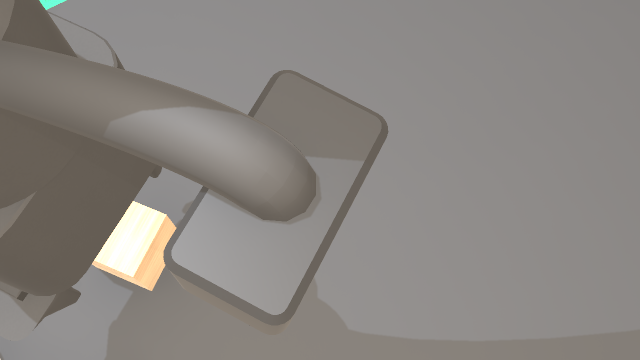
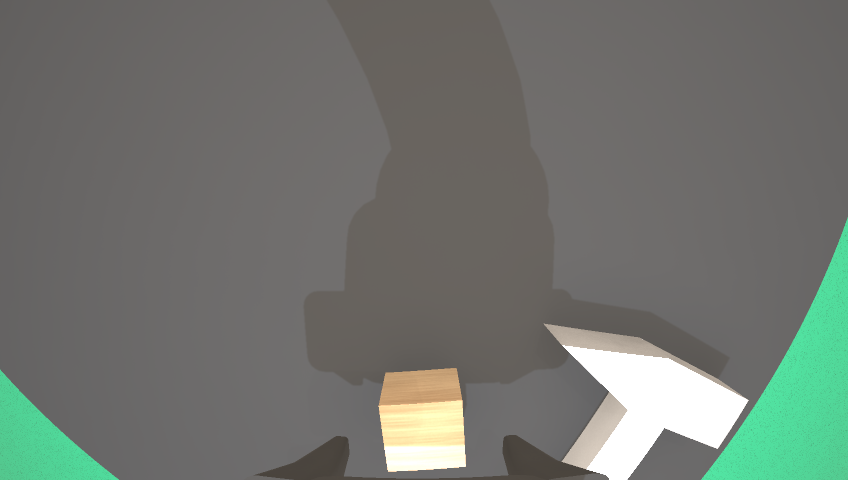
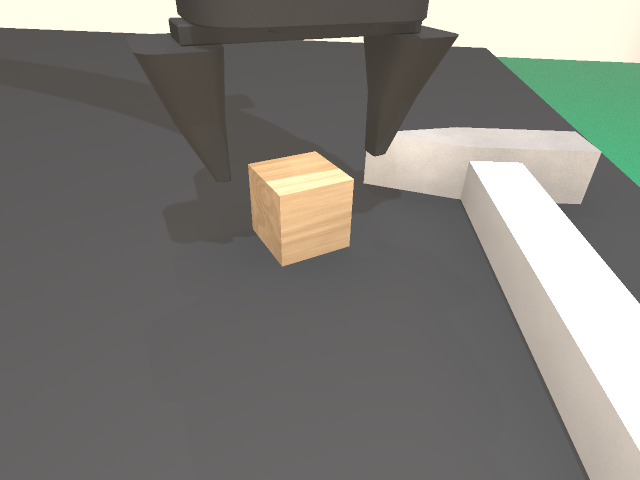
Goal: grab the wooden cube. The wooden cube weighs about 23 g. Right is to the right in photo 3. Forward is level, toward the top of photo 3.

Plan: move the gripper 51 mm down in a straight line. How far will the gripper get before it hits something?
About 39 mm
